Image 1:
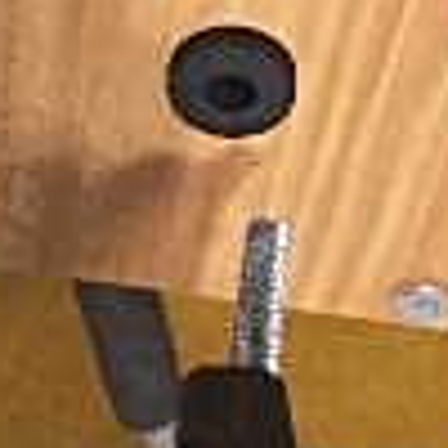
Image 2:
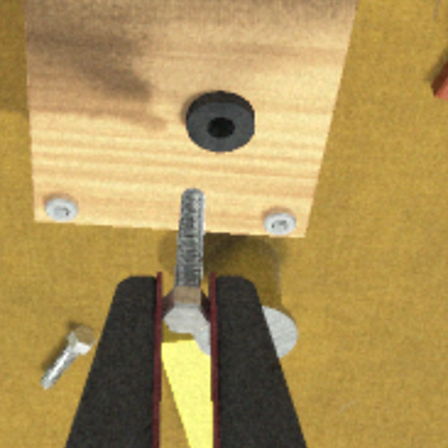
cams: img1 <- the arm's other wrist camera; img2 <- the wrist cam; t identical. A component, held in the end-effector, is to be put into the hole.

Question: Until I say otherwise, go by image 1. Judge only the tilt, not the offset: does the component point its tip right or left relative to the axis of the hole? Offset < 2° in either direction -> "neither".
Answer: Right

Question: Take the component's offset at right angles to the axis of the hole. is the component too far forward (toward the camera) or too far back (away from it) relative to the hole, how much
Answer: too far back, 4.7 mm

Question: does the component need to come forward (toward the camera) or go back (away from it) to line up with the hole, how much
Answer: forward, 4.7 mm

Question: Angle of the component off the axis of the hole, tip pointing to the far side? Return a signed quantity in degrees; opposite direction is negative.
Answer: -1.5

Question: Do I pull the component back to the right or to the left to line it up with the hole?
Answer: left

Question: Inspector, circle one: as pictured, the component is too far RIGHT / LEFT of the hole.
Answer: Right
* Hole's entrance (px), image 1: (231, 93)
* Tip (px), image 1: (268, 229)
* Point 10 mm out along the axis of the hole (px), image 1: (226, 175)
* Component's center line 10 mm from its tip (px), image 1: (258, 322)
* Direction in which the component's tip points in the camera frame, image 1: [0.11, -0.69, 0.71]
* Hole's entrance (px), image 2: (220, 128)
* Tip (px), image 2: (193, 195)
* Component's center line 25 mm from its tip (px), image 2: (185, 319)
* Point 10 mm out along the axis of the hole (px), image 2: (221, 170)
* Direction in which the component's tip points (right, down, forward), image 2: [0.05, -0.59, 0.81]
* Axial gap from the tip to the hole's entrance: 11.7 mm
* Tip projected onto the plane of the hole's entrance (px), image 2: (194, 145)
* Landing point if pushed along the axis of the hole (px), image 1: (271, 132)
